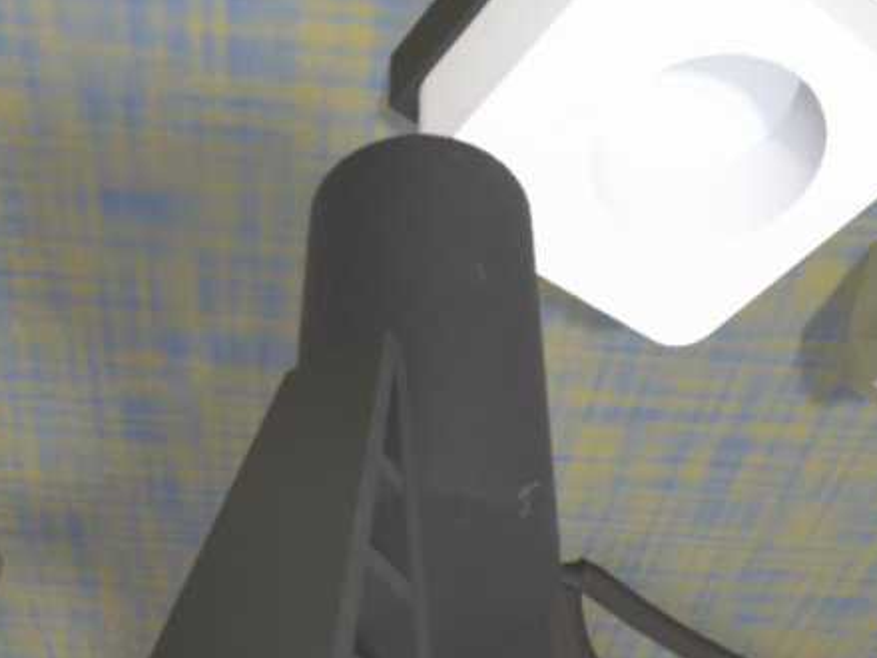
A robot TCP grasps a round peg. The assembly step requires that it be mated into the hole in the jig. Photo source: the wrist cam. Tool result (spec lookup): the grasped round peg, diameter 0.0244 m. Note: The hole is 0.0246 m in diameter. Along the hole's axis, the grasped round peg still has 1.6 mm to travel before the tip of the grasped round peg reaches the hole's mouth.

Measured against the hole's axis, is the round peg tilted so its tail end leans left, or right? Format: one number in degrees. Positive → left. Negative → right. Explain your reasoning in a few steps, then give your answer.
Tip at (420, 227)
30 mm back along its center line: (420, 433)
If it were straight, that would be at (420, 433)
The difference has a component of 0.0 px left
At about 10.51 px/mm, that's 0.0 / 10.51 = 0.0 mm
Its tail end leans asin(0.0 / 30) = 0° that way
Answer: 0
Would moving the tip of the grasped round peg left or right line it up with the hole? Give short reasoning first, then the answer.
Tip at (420, 227), hole at (707, 156)
Gap along the axis ≈ 1.6 mm
Pushed straight in, it lands at (420, 217)
Its miss has a component of 291.8 px left
Scale that way ≈ 9.37 px/mm
Offset = 291.8 / 9.37 = 31.1 mm
Answer: Right
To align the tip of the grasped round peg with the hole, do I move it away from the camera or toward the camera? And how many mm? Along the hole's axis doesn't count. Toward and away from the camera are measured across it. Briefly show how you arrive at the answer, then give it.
Tip at (420, 227), hole at (707, 156)
Gap along the axis ≈ 1.6 mm
Pushed straight in, it lands at (420, 217)
Its miss has a component of 22.0 px away from the camera
Scale that way ≈ 7.44 px/mm
Offset = 22.0 / 7.44 = 3.0 mm
Answer: Toward, 3.0 mm
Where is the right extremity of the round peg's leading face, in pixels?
(531, 212)
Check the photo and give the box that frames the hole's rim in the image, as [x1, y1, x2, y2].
[590, 53, 827, 246]
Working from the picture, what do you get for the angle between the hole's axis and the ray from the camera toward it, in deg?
38°
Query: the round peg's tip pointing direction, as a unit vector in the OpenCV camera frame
[0.00, -0.77, 0.64]
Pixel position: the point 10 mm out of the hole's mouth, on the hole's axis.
(721, 217)
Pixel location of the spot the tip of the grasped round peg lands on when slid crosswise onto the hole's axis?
(709, 166)
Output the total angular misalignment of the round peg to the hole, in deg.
0°
